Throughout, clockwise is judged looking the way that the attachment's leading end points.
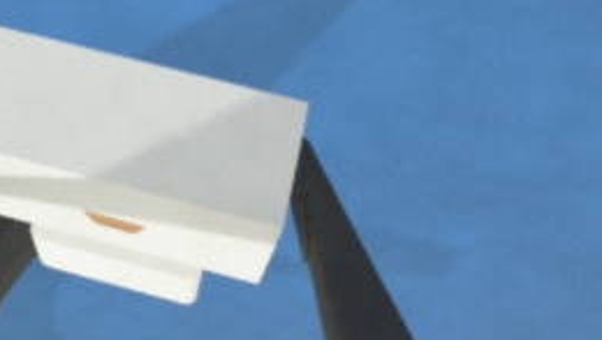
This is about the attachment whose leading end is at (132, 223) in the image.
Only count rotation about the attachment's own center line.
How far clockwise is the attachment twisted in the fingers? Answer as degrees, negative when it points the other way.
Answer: +15
